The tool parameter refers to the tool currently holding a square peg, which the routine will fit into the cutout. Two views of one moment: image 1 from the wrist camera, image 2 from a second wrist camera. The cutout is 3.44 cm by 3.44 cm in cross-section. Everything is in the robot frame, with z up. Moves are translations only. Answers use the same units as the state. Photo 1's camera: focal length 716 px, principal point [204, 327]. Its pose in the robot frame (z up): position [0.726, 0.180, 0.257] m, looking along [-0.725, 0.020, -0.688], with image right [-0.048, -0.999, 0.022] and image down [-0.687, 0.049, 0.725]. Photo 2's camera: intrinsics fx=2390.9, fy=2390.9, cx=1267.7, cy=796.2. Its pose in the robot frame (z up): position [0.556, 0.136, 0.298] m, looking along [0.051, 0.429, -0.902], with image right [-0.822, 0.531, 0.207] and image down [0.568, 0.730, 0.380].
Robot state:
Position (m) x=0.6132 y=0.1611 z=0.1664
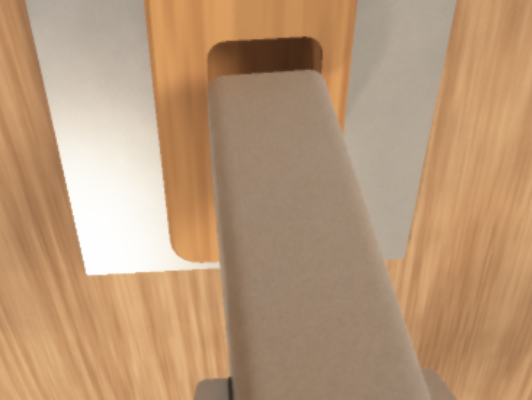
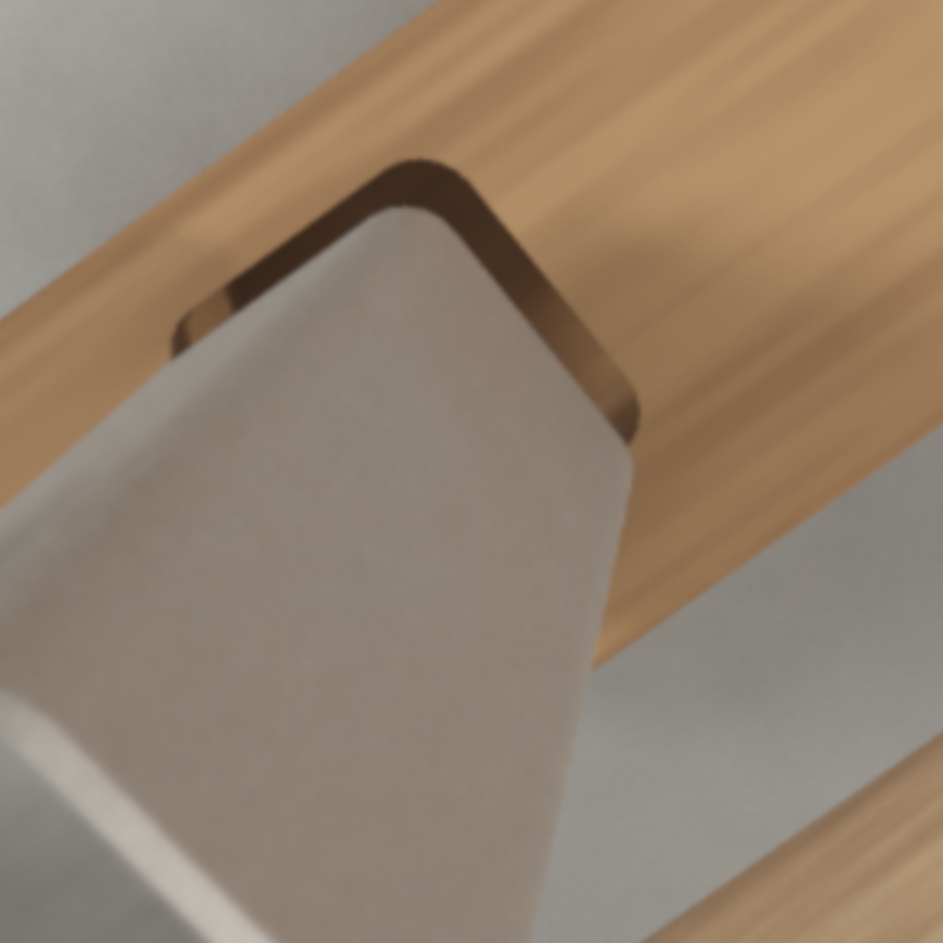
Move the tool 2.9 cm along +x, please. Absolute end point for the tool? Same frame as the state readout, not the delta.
x=0.6422 y=0.1611 z=0.1664
